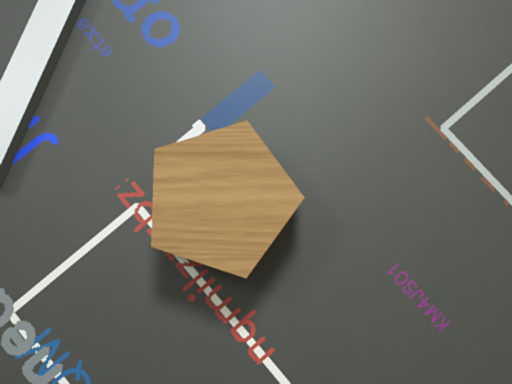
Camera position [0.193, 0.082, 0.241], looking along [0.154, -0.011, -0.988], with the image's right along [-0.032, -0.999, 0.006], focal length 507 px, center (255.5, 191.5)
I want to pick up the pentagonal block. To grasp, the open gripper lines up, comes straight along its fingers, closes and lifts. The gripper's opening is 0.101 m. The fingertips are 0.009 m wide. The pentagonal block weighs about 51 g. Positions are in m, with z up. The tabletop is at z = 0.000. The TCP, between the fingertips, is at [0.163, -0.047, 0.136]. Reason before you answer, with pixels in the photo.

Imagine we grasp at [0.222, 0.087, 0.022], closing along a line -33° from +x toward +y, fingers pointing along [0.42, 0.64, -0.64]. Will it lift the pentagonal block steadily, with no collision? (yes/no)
Open fingertips: [174, 304] and [296, 108]
Their height above the table: 0.022 m
Way in: clear.
The fingers overlap it by 0.015 m from their tips.
Width at the pads: 0.057 m
Once gripped, the pads press on it about 20° from head-on.
Weight: about 51 g
Center of mass: [222, 201]
The pads can hold that.
Answer: yes
